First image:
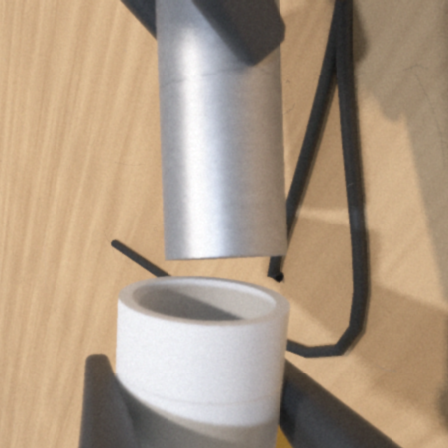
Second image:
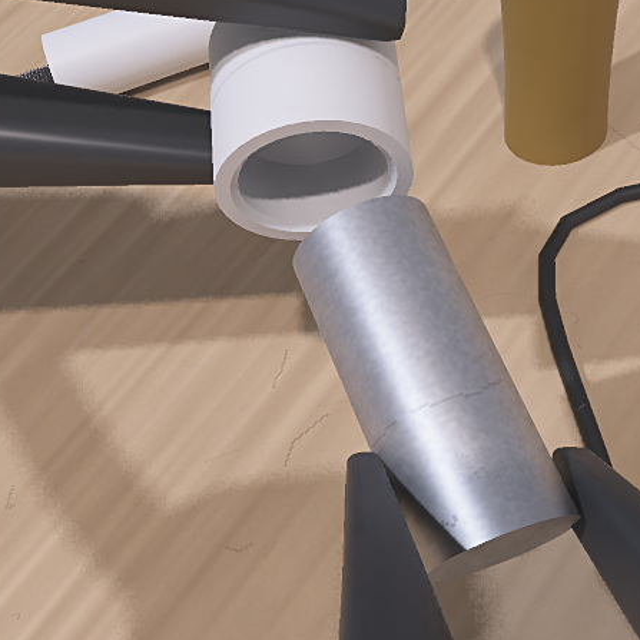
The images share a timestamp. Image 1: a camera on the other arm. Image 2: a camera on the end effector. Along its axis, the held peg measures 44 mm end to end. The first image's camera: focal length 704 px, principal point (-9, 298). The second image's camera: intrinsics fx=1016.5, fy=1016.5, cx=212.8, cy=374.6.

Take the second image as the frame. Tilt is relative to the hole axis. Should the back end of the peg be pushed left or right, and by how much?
Left, 16.0°

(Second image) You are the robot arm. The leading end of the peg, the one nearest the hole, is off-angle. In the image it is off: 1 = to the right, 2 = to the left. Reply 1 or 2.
2

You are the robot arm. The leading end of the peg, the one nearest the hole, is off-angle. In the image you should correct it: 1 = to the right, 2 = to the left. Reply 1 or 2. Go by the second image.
1

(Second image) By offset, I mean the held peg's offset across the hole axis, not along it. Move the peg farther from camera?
No

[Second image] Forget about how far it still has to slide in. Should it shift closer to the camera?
Yes

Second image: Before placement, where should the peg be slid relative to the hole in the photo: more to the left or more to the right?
It should be slid more to the left.

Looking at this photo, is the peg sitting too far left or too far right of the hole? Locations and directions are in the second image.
It's sitting too far right.

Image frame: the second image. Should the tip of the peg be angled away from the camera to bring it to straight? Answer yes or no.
yes

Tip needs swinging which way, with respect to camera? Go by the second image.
Away from the camera.
